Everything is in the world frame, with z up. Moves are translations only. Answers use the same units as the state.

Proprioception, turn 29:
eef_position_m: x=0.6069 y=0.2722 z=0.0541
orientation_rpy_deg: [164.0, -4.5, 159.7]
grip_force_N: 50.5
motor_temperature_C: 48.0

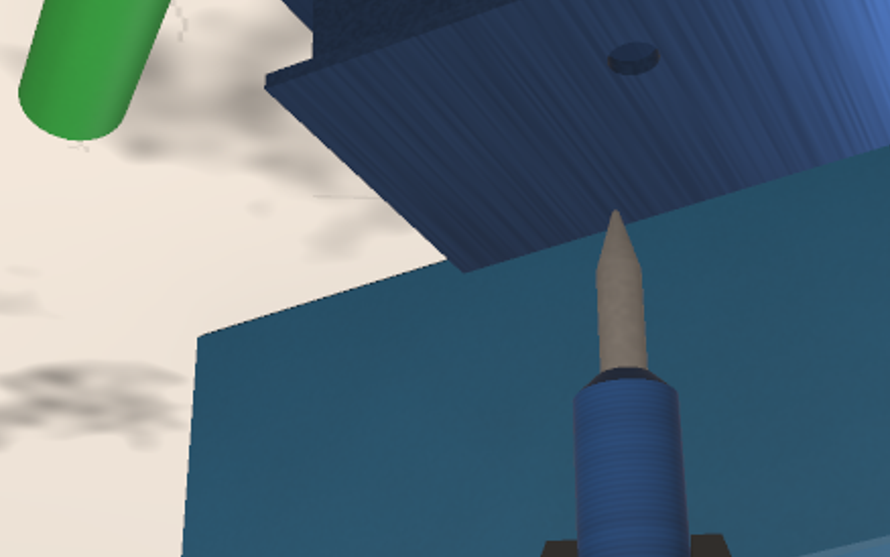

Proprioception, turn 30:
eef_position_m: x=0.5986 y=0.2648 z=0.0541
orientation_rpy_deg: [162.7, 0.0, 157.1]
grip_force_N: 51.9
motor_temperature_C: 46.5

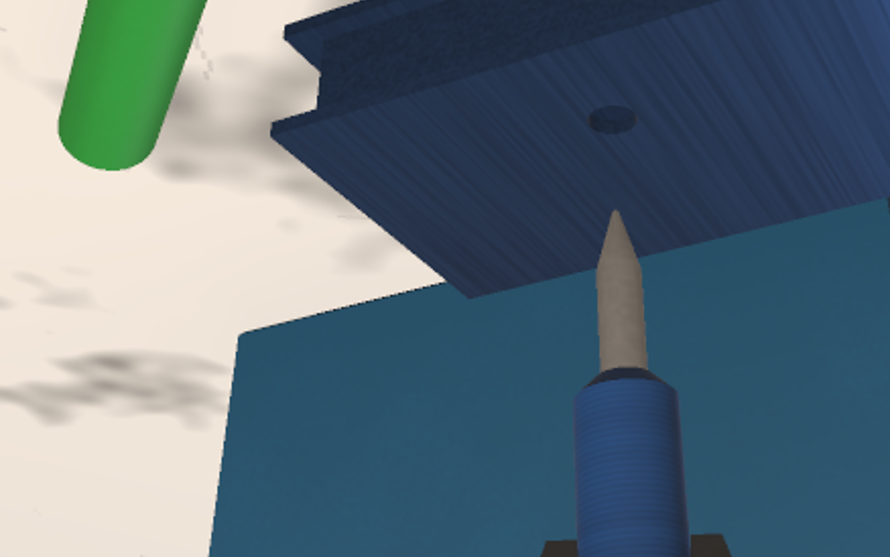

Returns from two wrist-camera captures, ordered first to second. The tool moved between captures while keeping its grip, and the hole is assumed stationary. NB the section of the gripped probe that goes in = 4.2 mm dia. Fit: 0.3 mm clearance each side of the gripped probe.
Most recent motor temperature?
46.5 C

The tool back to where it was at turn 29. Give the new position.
x=0.6069 y=0.2722 z=0.0541

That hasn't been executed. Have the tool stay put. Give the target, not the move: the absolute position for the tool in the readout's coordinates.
x=0.5986 y=0.2648 z=0.0541

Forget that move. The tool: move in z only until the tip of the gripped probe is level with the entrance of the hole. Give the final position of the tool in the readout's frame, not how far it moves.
x=0.5986 y=0.2648 z=0.0463
